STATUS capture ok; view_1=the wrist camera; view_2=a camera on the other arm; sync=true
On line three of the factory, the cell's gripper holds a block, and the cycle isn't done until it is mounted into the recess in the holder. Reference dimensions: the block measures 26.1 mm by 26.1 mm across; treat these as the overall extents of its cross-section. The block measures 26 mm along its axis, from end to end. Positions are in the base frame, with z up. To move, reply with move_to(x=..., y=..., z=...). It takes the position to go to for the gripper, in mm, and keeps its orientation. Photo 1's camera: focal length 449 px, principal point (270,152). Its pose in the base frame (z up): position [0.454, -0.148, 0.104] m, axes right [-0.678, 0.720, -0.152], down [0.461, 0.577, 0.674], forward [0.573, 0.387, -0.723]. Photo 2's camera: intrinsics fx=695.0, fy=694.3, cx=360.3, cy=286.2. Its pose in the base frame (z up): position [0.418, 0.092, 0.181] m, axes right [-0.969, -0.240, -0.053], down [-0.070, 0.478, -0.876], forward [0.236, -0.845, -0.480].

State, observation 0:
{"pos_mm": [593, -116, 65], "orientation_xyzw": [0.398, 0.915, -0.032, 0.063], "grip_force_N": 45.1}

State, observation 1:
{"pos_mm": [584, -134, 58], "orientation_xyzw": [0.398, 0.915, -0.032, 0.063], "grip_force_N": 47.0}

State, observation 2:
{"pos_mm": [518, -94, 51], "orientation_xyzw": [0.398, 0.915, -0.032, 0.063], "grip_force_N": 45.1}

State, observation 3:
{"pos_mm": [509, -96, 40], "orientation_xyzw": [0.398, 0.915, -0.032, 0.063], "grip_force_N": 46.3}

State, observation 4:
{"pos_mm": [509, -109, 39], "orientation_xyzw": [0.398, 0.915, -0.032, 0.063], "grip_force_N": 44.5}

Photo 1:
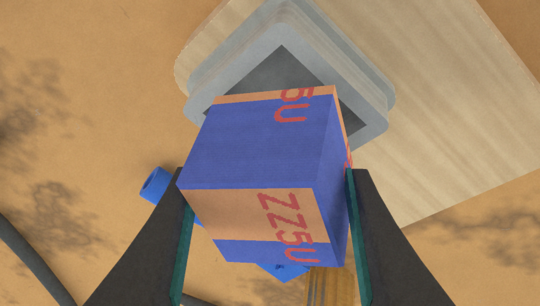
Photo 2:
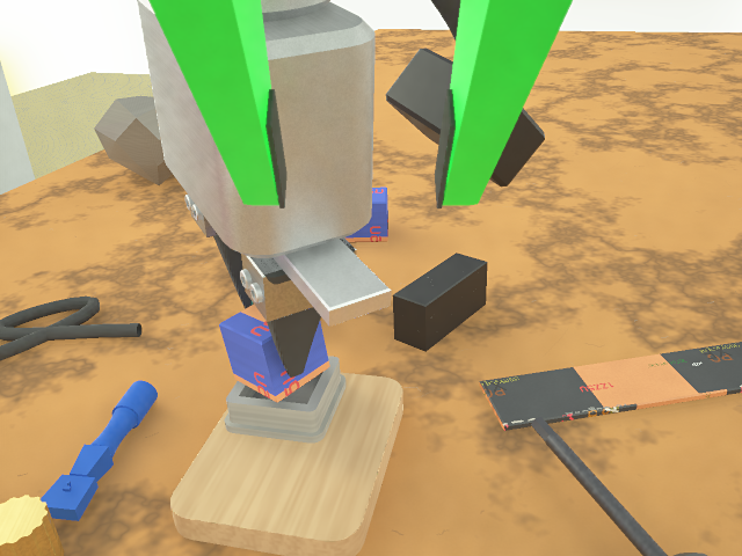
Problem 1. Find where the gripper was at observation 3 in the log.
[509, -96, 40]
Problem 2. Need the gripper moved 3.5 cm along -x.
move_to(x=474, y=-109, z=39)
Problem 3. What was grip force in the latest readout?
44.5 N
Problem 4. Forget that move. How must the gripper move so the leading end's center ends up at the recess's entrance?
move_to(x=509, y=-111, z=35)
